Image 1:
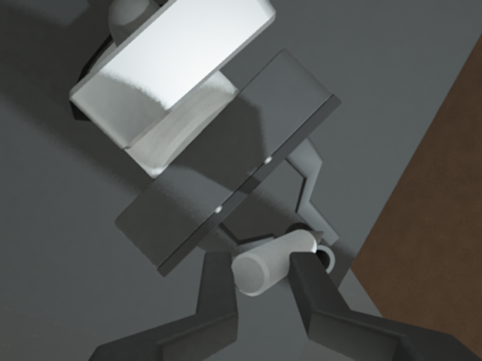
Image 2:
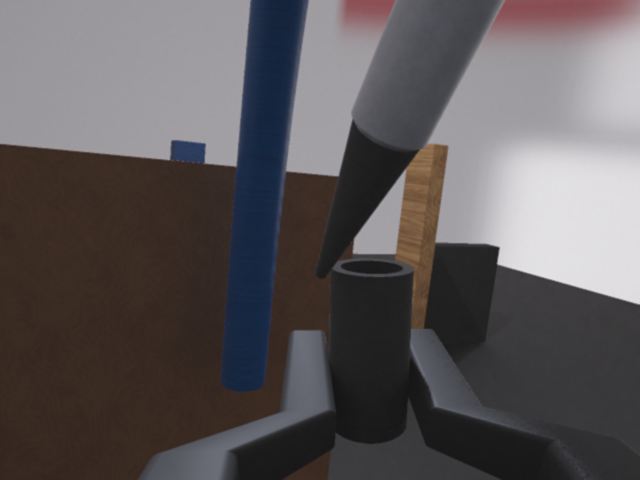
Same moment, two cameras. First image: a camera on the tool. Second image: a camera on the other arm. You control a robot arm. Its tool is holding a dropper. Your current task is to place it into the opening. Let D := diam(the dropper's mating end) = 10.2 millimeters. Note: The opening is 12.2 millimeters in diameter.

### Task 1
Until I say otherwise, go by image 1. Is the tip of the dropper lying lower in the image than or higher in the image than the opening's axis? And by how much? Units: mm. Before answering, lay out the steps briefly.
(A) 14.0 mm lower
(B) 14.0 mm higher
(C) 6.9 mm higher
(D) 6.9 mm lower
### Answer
Tip at [321, 233], opening at [317, 261]
Gap along the axis ≈ 0.7 mm
Pushed straight in, it lands at [321, 232]
Its miss has a component of 29.2 px toward the top of the picture
Scale that way ≈ 2.08 px/mm
Offset = 29.2 / 2.08 = 14.0 mm
Answer: B
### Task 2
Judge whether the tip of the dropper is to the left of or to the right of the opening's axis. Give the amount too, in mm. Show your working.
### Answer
Tip at [321, 233], opening at [317, 261]
Gap along the axis ≈ 0.7 mm
Pushed straight in, it lands at [321, 232]
Its miss has a component of 2.5 px to the right
Scale that way ≈ 2.16 px/mm
Offset = 2.5 / 2.16 = 1.2 mm
Answer: Right, 1.2 mm
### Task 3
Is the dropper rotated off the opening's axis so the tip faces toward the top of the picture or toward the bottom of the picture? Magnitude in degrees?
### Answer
Down, 10 degrees
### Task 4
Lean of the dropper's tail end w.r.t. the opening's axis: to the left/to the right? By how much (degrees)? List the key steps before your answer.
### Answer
Tip at [321, 233]
50 mm back along its center line: [281, 256]
If it were straight, that would be at [374, 289]
The difference has a component of 84.7 px to the left
At about 3.1 px/mm, that's 84.7 / 3.1 = 27.3 mm
Its tail end leans asin(27.3 / 50) = 33° that way, so its tip points to the right
Answer: Left, 33 degrees
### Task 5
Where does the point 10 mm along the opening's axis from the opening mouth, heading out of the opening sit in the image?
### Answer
[324, 271]
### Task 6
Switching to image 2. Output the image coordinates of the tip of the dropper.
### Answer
[320, 274]
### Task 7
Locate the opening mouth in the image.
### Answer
[371, 266]
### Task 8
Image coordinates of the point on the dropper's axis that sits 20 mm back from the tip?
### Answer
[363, 182]
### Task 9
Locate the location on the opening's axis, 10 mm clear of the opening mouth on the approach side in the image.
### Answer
[373, 215]
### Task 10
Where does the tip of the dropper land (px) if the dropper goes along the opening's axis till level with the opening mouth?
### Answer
[320, 278]
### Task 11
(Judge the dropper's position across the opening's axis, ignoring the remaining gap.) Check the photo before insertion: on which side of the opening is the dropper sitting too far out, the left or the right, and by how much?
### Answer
The left, 9.3 mm
